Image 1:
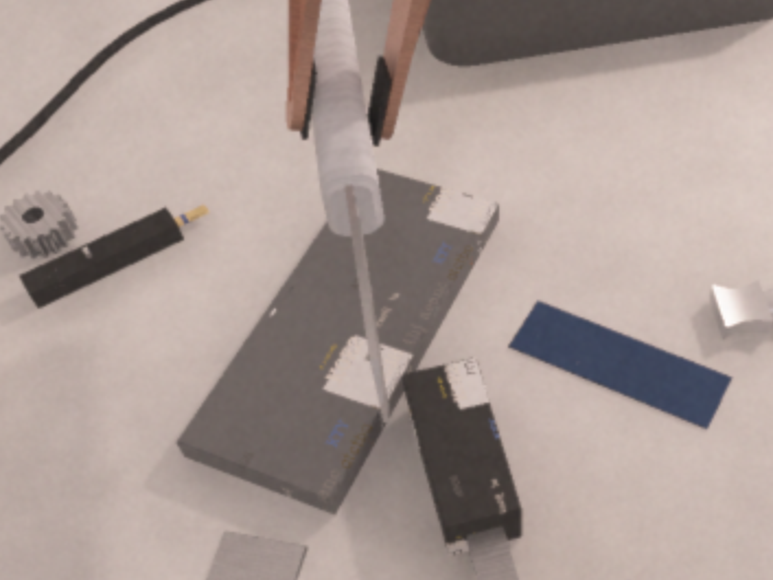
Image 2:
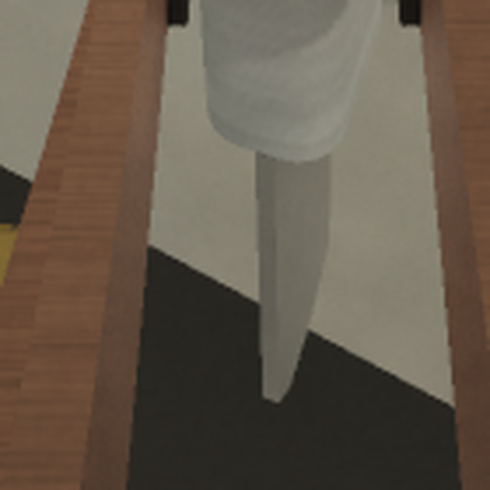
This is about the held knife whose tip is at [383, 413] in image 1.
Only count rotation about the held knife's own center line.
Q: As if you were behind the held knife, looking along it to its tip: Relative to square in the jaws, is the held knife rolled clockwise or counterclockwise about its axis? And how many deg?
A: 18° clockwise
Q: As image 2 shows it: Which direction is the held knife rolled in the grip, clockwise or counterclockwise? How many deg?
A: 18° clockwise
